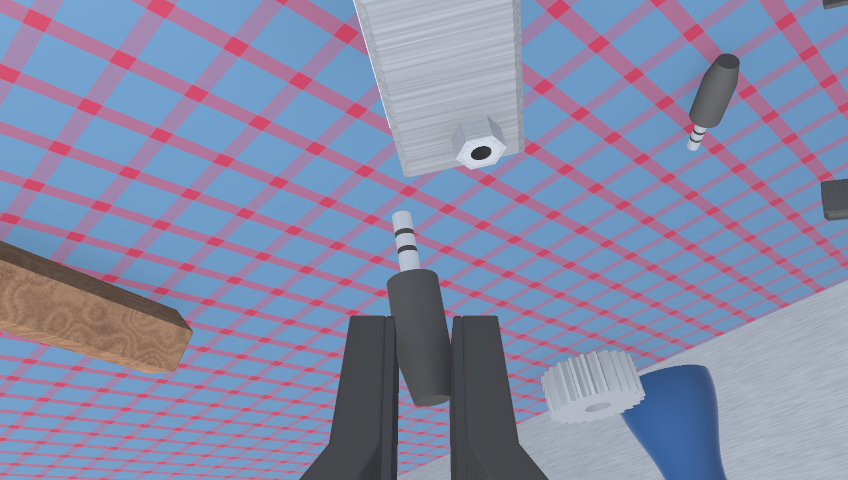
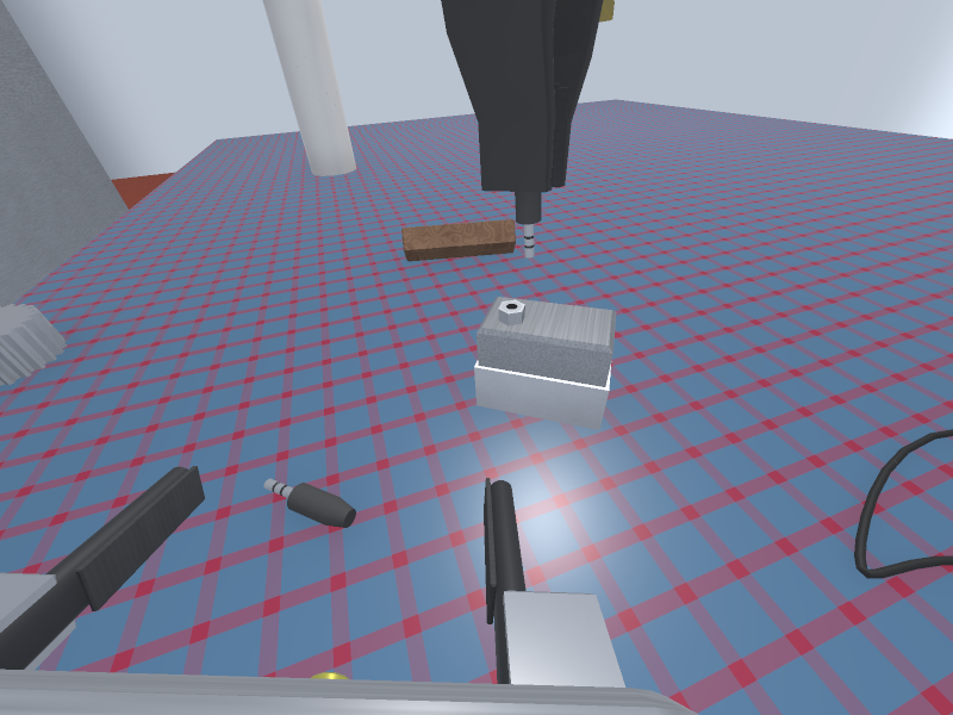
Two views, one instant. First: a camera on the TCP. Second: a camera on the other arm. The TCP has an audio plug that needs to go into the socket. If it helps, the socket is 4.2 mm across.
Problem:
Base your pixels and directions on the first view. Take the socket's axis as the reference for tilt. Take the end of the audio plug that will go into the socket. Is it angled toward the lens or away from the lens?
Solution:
Toward the lens
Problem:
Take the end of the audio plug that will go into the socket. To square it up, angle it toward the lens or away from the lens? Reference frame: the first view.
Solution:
Away from the lens
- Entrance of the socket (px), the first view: (481, 153)
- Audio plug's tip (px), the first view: (401, 213)
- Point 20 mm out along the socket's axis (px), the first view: (504, 236)
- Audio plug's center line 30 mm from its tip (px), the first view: (426, 368)
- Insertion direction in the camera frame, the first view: [-0.16, -0.83, 0.54]
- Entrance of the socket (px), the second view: (511, 306)
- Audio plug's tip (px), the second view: (529, 257)
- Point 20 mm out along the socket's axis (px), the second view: (512, 255)
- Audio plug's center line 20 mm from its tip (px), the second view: (528, 203)
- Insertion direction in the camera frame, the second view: [0.05, 0.78, 0.63]
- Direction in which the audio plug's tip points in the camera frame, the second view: [0.11, 0.80, 0.60]
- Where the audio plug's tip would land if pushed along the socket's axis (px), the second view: (528, 285)
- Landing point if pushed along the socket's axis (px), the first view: (392, 164)
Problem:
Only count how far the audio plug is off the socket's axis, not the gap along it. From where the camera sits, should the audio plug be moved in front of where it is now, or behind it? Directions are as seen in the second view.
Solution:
in front
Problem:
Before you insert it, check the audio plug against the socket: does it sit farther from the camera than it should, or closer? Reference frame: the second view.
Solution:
Farther
